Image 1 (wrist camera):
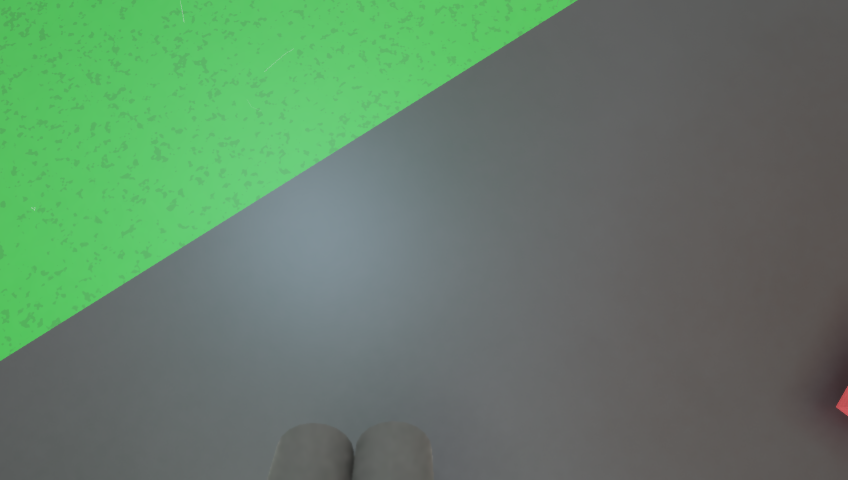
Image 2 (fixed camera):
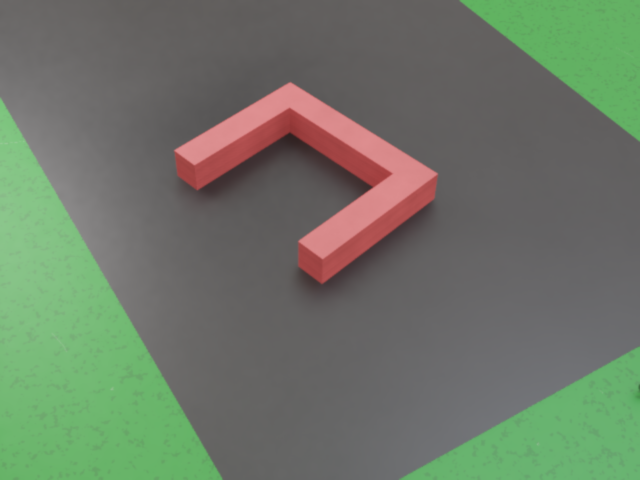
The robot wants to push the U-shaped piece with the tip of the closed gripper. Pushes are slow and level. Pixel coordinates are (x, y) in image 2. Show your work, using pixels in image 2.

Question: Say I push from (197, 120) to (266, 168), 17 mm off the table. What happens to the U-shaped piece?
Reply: Center of mass: (318, 165)
Looking along the push, its line passes 34 mm right of the center of mass.
Pushing on the right turns it counterclockwise.
Answer: It slides, and turns counterclockwise by about 20° (seen from above).
